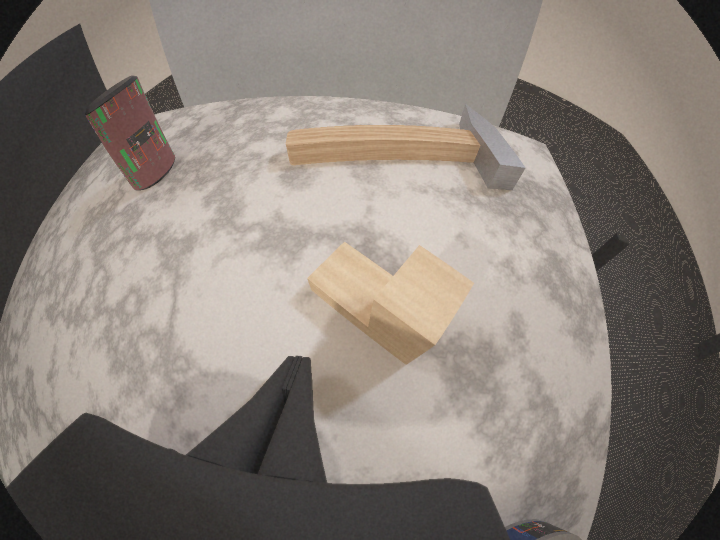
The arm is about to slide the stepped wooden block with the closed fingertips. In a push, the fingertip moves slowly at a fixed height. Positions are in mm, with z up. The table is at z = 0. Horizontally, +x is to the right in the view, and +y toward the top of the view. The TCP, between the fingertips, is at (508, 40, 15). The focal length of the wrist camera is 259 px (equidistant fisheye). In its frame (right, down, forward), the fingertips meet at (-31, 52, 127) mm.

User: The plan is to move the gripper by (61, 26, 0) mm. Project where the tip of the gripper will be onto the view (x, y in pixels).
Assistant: (414, 322)

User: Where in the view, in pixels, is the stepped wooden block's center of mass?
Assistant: (392, 304)

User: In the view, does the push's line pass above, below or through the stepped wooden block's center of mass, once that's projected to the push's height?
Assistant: Below it

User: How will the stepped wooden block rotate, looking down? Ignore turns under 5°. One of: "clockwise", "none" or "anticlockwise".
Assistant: anticlockwise

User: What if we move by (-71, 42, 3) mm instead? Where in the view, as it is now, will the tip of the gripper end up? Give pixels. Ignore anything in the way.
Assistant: (199, 289)

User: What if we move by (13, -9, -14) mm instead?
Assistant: (327, 388)
